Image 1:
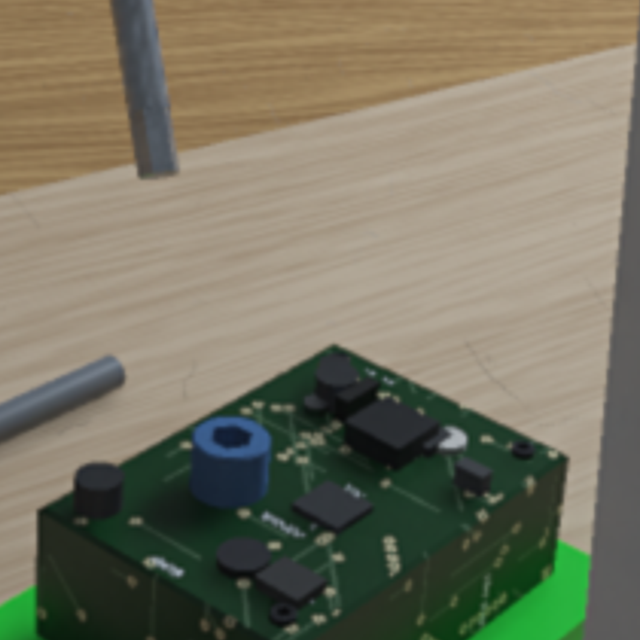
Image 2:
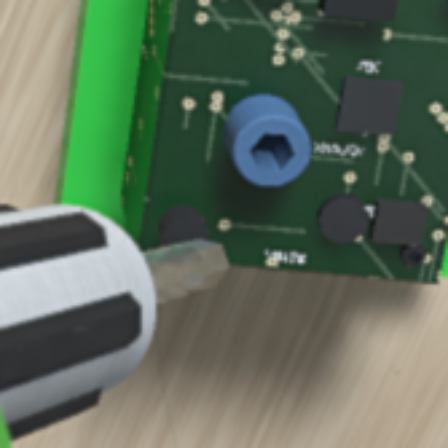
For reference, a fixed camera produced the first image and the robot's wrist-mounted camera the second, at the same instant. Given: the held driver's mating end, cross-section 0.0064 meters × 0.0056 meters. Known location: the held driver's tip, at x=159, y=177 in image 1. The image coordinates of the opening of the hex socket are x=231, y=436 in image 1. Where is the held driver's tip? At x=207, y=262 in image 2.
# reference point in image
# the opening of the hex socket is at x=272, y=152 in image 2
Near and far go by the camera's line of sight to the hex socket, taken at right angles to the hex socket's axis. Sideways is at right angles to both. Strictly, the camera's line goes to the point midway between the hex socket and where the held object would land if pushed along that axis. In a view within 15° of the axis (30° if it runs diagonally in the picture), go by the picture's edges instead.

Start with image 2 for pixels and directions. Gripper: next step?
Swing the held driver's rear end 18 degrees to the right and 30 degrees away from the viewer, pivoting on its tip. Move the held driver 14.4 mm to the right and 6.7 mm away from the viewer. Then guide it straight in.
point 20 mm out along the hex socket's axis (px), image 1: x=238, y=321
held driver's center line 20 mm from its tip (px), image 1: x=138, y=44
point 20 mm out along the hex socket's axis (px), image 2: x=299, y=207
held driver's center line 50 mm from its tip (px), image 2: x=56, y=303
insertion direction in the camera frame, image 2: [0.01, -0.29, 0.96]
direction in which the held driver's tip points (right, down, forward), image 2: [0.49, 0.05, 0.87]
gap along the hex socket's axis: 38.2 mm
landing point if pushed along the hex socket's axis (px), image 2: x=168, y=149
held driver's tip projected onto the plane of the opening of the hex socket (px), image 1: x=150, y=399
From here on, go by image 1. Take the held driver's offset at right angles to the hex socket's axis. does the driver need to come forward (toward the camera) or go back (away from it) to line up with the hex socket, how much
forward, 9.7 mm
